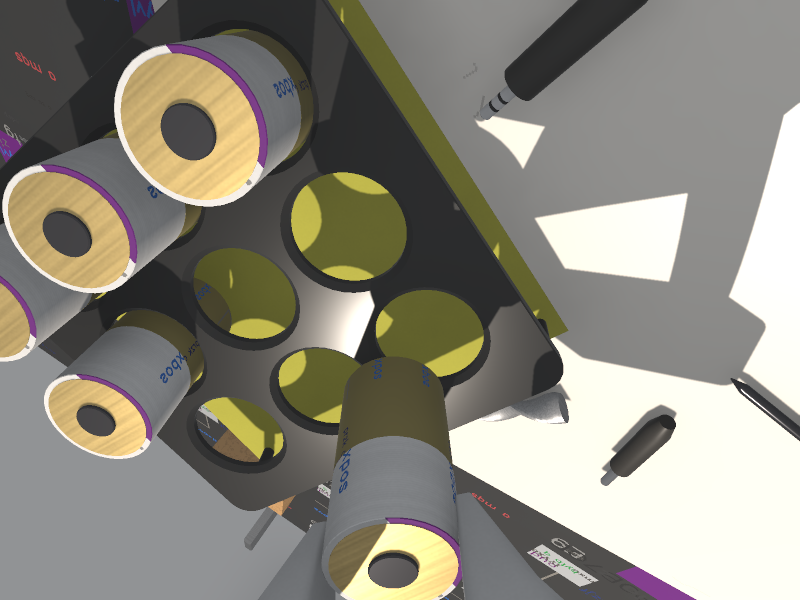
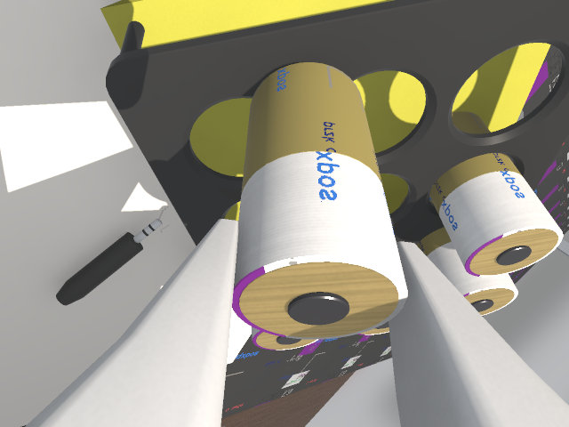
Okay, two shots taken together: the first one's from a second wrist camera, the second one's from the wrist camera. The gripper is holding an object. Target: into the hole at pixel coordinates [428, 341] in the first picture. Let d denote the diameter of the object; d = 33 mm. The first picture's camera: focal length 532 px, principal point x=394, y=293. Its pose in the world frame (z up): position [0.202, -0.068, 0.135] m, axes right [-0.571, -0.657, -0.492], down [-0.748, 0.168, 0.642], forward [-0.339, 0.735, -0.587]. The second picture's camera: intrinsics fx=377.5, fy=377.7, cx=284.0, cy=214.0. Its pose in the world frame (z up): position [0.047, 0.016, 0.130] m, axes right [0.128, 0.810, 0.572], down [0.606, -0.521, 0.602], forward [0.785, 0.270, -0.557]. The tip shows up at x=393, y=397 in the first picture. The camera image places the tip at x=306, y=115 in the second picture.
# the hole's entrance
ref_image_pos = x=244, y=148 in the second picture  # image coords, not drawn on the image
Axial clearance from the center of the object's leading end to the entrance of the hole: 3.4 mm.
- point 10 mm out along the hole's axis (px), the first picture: x=425, y=360
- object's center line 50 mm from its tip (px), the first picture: x=393, y=527
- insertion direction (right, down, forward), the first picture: [0.13, -0.49, 0.86]
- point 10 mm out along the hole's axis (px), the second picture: x=246, y=169
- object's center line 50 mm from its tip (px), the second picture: x=315, y=257
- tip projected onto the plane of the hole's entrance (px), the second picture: x=304, y=108
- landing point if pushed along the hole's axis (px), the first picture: x=395, y=390
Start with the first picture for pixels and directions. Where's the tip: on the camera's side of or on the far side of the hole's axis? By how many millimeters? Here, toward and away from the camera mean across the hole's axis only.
far side, 22 mm
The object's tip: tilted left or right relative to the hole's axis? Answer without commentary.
left
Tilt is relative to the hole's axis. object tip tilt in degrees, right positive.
-7
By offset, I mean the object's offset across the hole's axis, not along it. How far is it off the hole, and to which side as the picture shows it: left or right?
8 mm to the left
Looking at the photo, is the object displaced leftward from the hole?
Yes
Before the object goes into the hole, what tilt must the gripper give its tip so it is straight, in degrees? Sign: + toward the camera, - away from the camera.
+2°
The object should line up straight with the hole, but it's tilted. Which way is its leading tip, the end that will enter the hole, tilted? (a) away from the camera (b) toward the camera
a
